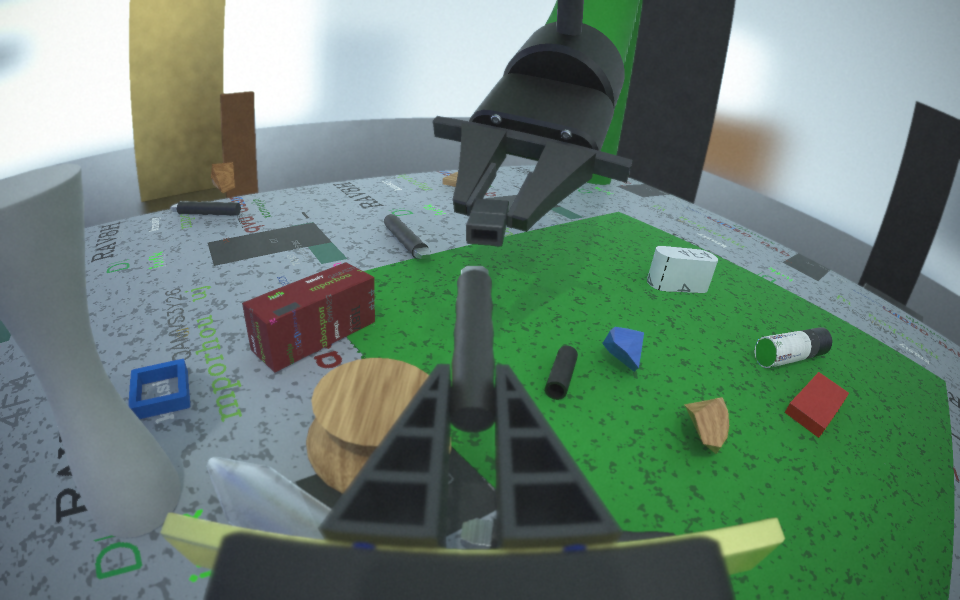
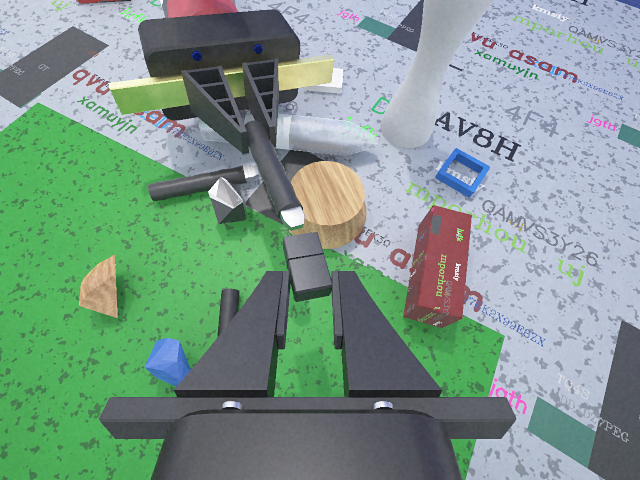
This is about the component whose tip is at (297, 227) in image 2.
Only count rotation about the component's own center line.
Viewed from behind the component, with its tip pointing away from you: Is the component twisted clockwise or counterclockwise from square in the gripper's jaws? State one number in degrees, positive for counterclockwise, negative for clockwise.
0
